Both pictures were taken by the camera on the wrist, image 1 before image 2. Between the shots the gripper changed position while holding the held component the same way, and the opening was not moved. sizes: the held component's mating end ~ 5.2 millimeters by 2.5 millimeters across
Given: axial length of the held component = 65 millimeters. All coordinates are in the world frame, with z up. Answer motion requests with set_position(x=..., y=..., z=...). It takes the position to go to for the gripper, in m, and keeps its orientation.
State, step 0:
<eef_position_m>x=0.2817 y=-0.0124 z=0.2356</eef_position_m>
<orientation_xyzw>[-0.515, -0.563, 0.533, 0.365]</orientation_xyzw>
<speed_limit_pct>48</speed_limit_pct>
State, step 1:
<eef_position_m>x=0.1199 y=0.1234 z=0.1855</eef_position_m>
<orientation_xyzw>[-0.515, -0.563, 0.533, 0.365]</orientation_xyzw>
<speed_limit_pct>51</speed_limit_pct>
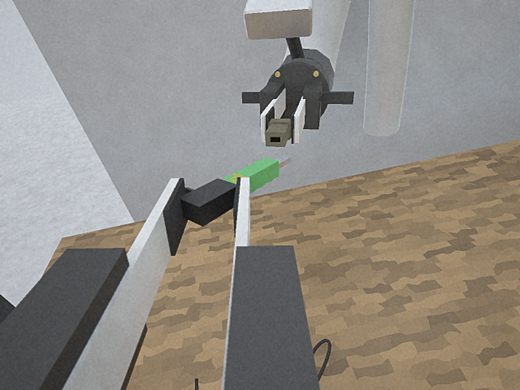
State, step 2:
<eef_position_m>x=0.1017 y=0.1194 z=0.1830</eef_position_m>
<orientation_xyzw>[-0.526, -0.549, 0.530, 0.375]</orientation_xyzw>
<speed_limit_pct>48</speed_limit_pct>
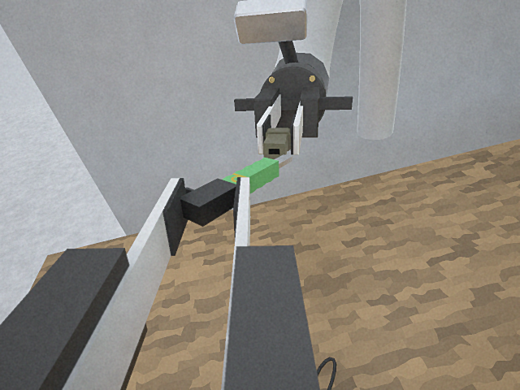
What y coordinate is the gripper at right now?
0.1194
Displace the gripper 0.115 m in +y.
set_position(x=0.1017, y=0.2344, z=0.1830)
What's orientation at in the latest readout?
[-0.526, -0.549, 0.530, 0.375]
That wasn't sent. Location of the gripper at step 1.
x=0.1199 y=0.1234 z=0.1855
